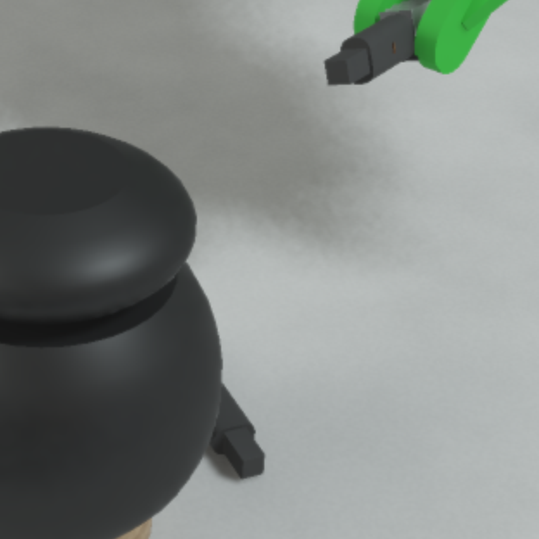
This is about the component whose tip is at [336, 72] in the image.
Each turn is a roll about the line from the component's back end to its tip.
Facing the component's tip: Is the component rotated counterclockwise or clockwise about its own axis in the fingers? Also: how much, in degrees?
counterclockwise, 18.7°
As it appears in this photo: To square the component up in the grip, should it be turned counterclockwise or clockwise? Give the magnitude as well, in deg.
clockwise, 18.7°
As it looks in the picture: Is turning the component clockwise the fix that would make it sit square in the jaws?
yes
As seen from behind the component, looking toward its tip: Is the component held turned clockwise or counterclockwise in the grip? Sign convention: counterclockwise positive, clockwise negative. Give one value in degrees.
-18.7
